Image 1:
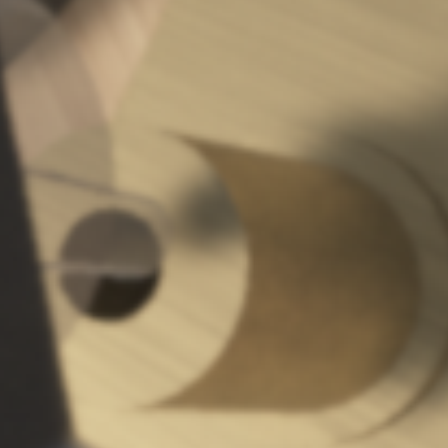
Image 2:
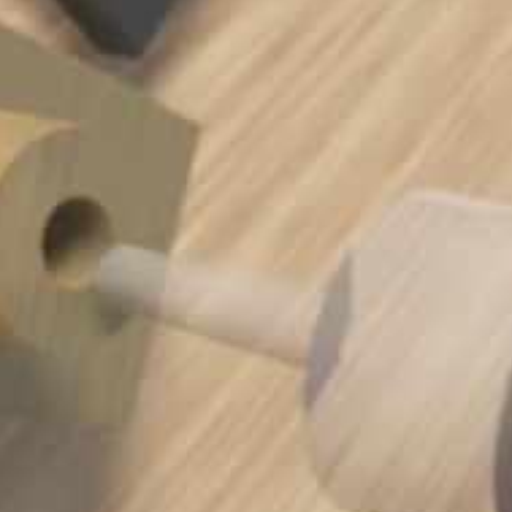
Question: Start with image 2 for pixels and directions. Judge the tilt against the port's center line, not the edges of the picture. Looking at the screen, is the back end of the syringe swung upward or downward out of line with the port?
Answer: downward
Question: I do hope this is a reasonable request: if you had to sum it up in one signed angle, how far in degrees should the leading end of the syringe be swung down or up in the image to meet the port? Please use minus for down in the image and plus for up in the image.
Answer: -2°
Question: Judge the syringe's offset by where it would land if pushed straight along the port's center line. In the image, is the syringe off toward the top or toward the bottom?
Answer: Bottom
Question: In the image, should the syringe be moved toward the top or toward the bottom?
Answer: Top
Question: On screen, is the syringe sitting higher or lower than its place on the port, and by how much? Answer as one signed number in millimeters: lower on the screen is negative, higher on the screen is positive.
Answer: -1.7 mm
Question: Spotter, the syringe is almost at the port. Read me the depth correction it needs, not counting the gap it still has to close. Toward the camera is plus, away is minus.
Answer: +2.5 mm
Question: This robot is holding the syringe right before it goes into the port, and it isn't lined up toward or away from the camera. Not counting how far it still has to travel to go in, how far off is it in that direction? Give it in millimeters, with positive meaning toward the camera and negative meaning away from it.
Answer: -2.5 mm
